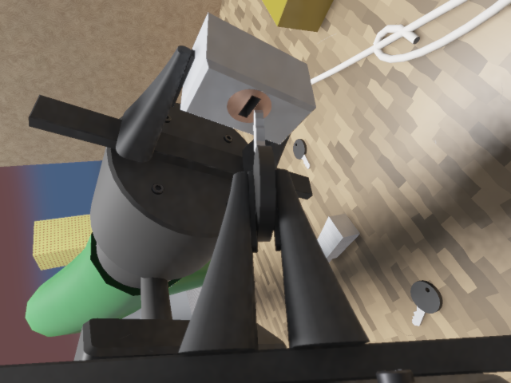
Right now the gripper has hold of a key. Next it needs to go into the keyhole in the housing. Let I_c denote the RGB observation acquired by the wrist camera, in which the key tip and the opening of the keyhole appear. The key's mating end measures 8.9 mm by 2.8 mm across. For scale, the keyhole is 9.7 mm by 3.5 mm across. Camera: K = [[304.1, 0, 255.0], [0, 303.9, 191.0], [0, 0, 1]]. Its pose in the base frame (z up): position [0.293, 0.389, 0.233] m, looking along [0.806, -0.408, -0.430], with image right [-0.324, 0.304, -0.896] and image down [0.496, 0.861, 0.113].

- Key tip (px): (258, 112)
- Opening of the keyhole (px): (249, 106)
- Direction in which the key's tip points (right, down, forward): [-0.03, -0.85, 0.53]
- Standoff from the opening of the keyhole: 1 mm
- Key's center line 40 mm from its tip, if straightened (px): (266, 220)
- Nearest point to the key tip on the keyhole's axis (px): (249, 109)
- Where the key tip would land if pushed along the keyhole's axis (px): (258, 110)
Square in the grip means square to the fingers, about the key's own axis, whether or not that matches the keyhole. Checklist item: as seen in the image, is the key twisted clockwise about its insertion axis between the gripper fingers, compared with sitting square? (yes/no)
Yes
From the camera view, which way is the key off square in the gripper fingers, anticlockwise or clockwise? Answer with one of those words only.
clockwise
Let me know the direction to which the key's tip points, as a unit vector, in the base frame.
[0.02, -0.96, -0.29]
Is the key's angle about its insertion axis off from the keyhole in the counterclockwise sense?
Yes.
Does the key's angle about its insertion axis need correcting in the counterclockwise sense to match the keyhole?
No.
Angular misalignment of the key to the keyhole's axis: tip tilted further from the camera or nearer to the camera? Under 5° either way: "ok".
ok
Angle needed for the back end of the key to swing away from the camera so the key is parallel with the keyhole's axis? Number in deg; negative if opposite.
1
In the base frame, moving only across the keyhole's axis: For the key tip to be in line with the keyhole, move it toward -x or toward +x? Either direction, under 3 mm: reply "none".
none
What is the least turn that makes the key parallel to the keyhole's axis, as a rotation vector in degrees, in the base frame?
[-1, 0, -1]
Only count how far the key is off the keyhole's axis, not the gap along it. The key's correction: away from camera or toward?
Toward the camera.
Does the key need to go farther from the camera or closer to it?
Closer to the camera, by 2 mm.
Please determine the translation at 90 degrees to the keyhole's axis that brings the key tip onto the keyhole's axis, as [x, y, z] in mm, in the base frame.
[-0.7, -0.9, 3.2]
